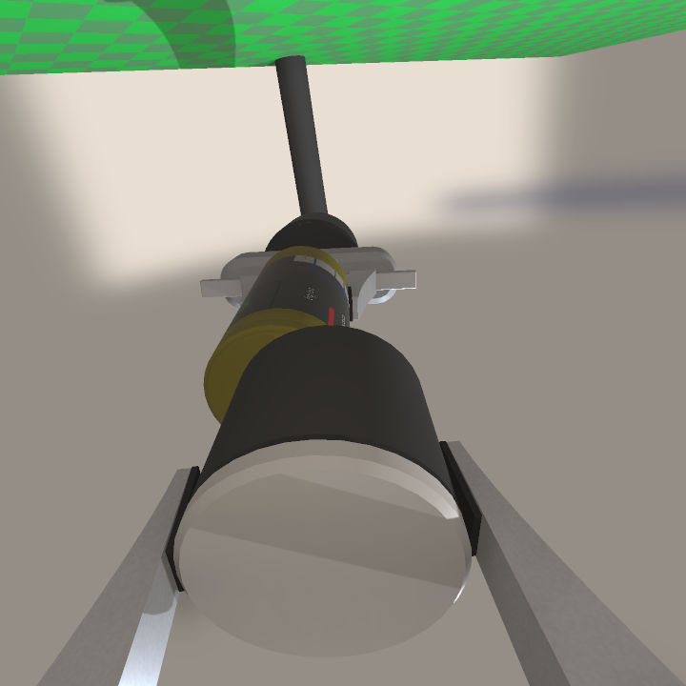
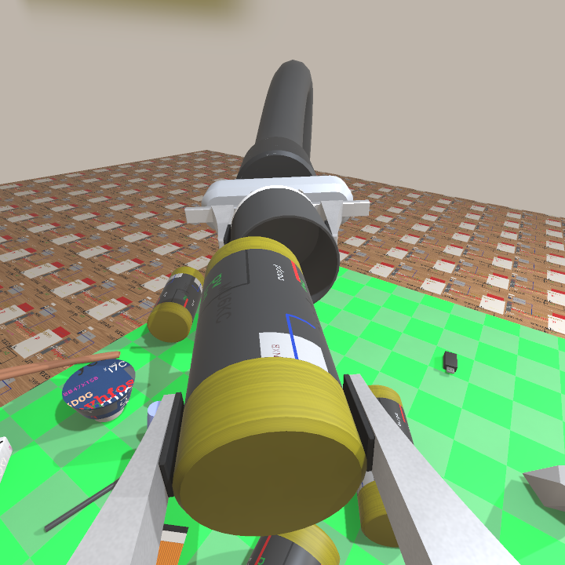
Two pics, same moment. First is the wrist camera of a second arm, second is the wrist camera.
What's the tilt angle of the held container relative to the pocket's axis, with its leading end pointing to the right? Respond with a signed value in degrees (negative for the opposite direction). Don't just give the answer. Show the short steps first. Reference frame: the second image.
Leading end at (253, 279)
50 mm back along its center line: (259, 344)
If it were straight, that would be at (259, 344)
The difference has a component of 0.0 px to the right
At about 2.65 px/mm, that's 0.0 / 2.65 = 0.0 mm
Its rear end leans asin(0.0 / 50) = 0° that way
So: 0
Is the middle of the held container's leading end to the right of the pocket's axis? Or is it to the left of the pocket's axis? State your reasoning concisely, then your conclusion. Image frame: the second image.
Leading end at (253, 279), pocket at (285, 267)
Gap along the axis ≈ 6.2 mm
Pushed straight in, it lands at (253, 273)
Its miss has a component of 33.0 px to the left
Scale that way ≈ 1.93 px/mm
Offset = 33.0 / 1.93 = 17.1 mm
So: left
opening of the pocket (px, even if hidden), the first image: (330, 409)
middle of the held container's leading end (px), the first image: (277, 396)
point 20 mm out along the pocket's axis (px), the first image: (331, 376)
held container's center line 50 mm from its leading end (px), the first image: (293, 331)
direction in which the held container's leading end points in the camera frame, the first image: [0.00, 0.44, -0.90]
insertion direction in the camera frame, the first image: [0.00, 0.44, -0.90]
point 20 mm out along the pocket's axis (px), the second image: (291, 287)
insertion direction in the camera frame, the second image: [-0.12, -0.50, 0.86]
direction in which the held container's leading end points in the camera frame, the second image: [-0.12, -0.50, 0.86]
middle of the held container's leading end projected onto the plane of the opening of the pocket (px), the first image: (274, 407)
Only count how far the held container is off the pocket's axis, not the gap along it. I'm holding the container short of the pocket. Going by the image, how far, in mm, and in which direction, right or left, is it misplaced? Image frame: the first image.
17.0 mm, left
